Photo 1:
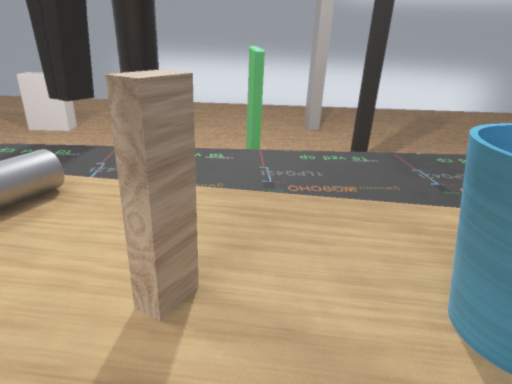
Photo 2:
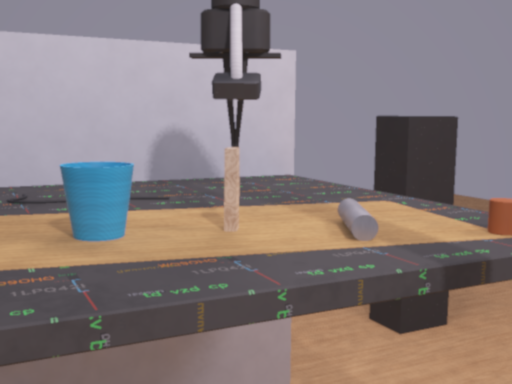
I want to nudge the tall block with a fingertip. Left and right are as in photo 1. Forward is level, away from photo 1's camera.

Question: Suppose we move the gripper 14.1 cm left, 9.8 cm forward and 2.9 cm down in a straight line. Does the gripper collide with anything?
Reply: No.
